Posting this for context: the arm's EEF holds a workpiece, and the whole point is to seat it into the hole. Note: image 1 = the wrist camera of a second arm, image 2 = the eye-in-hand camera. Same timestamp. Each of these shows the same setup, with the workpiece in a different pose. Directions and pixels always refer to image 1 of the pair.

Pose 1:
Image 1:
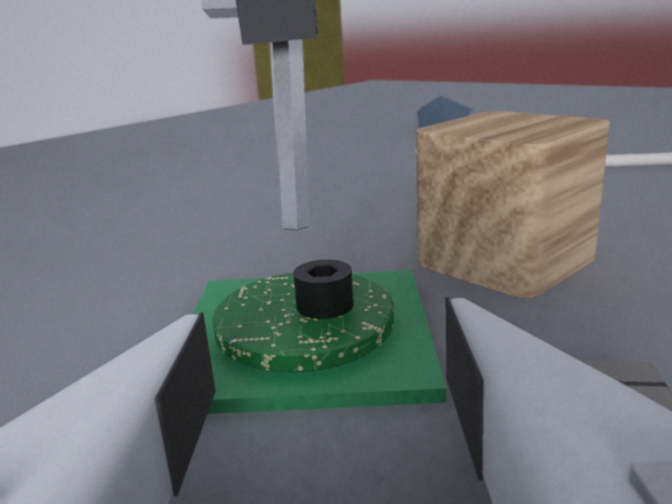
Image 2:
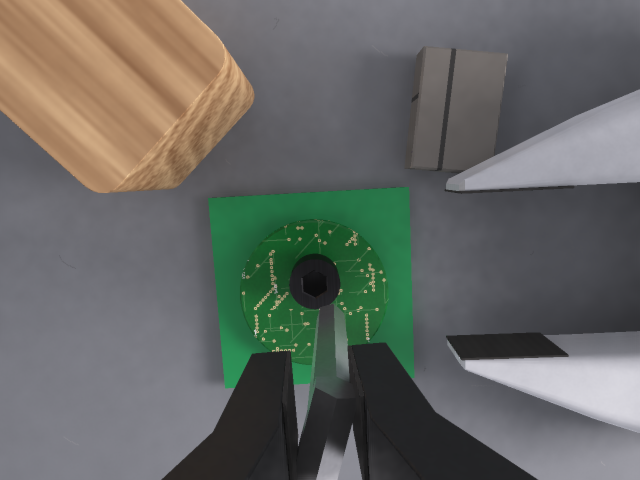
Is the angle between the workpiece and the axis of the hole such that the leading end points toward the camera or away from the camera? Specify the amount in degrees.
Toward, 1°
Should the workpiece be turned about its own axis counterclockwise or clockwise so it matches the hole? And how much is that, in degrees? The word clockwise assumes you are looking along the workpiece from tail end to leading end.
Counterclockwise, 17°
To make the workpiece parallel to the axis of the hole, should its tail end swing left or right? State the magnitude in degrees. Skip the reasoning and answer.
Left, 2°
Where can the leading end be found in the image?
(295, 226)
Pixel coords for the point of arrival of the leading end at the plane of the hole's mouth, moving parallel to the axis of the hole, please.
(299, 277)
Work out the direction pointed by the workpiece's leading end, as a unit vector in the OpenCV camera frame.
[0.02, 0.94, 0.34]
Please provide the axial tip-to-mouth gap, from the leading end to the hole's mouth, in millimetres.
13 mm

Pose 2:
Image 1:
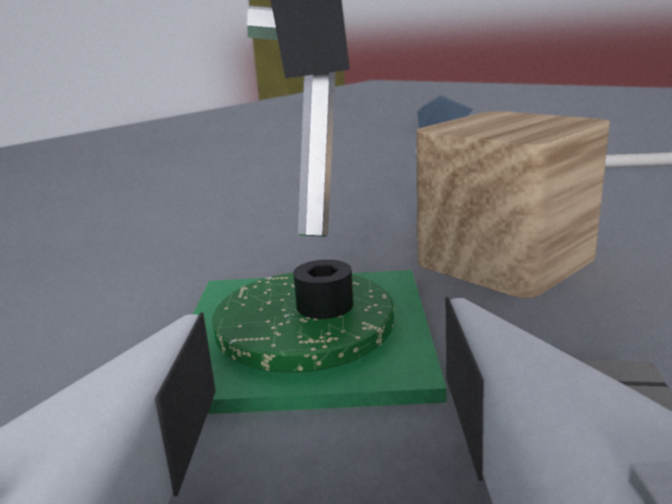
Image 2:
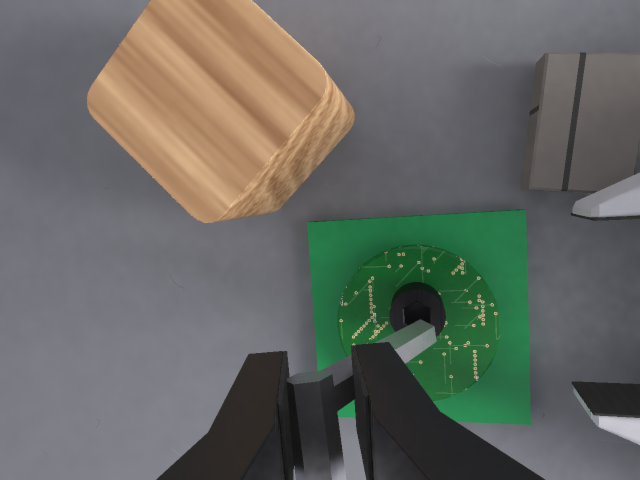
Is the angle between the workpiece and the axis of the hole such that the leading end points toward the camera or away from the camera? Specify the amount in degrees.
Toward, 20°
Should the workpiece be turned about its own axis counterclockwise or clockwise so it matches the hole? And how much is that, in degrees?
Clockwise, 7°
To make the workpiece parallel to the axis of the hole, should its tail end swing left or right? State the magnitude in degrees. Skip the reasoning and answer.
Left, 7°
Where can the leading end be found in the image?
(312, 236)
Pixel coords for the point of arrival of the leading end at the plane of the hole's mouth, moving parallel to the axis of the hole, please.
(315, 273)
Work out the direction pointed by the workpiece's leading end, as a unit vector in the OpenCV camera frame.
[-0.04, 1.00, 0.03]
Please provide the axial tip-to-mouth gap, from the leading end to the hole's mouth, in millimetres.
10 mm

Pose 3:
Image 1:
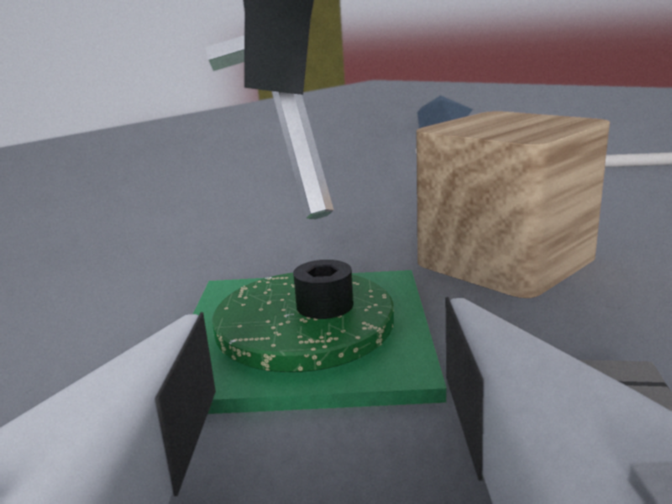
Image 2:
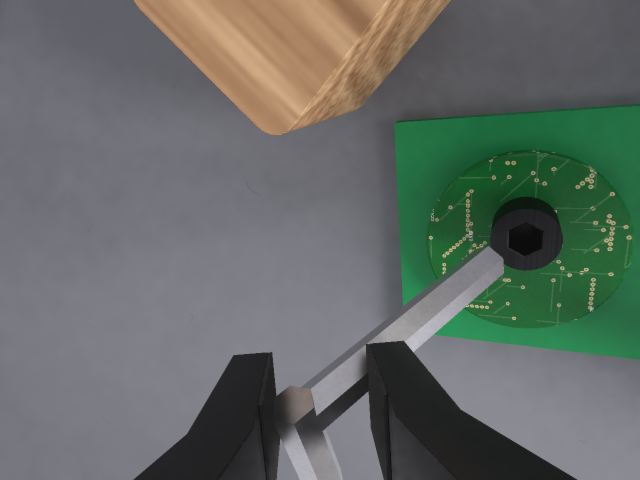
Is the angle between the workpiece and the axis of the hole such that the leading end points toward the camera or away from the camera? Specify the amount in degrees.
Toward, 32°
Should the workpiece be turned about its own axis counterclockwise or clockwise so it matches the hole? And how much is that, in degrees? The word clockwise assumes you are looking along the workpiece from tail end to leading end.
0°
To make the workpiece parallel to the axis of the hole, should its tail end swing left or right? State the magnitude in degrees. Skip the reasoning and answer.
Right, 11°
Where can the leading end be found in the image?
(320, 215)
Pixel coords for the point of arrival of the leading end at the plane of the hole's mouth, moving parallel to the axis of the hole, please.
(323, 260)
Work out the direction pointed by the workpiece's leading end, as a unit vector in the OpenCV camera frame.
[0.26, 0.95, -0.18]
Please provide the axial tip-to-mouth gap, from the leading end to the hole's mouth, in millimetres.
12 mm

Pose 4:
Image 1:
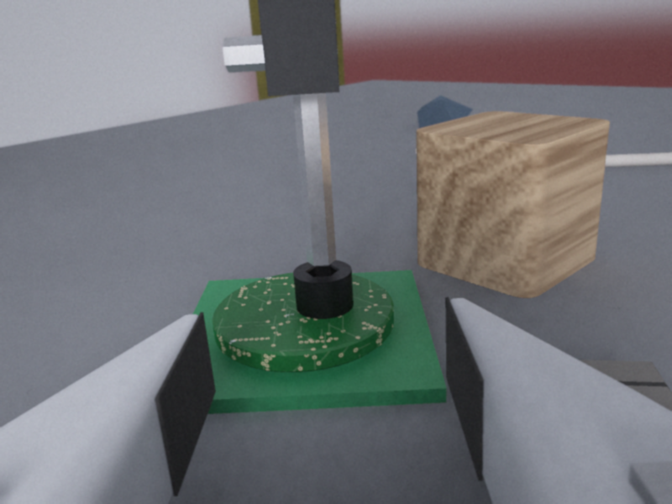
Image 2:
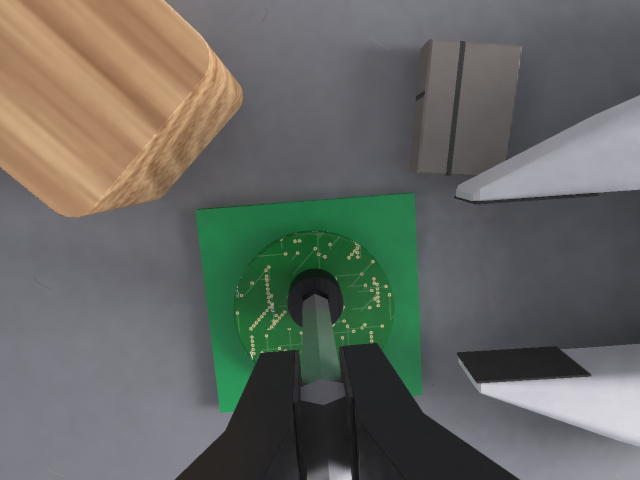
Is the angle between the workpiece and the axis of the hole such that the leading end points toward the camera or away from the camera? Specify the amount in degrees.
0°
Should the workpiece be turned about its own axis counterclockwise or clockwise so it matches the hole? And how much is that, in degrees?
0°
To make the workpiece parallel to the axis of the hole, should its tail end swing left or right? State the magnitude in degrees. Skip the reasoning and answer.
0°
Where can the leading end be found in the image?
(321, 262)
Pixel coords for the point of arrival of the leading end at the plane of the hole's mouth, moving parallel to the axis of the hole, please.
(322, 270)
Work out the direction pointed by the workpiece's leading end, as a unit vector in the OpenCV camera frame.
[0.06, 0.93, 0.37]
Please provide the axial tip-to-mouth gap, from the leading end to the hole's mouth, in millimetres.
2 mm

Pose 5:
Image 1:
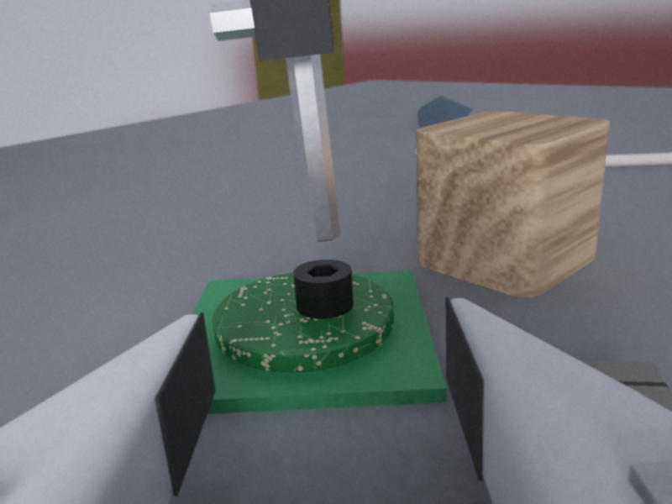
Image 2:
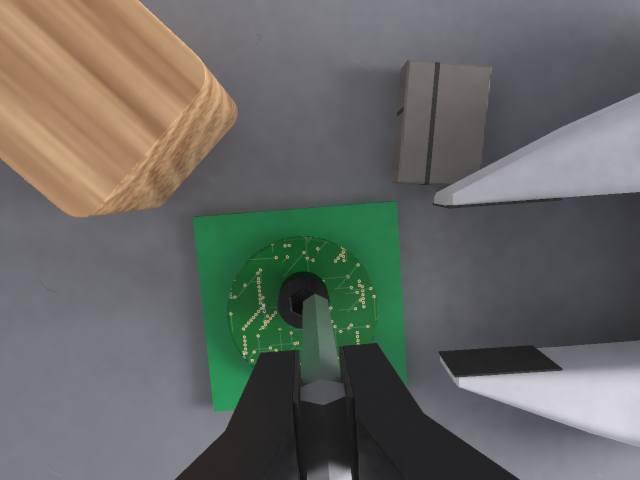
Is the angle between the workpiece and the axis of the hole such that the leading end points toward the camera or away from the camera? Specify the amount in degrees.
0°
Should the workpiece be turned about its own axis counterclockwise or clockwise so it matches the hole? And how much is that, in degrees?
0°
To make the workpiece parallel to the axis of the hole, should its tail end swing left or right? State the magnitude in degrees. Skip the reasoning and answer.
Right, 3°
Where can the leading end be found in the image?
(325, 237)
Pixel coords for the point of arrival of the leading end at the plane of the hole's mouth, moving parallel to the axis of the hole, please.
(328, 275)
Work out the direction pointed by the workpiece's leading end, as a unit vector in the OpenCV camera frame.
[0.11, 0.93, 0.36]
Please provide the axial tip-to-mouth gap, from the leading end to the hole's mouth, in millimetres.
10 mm
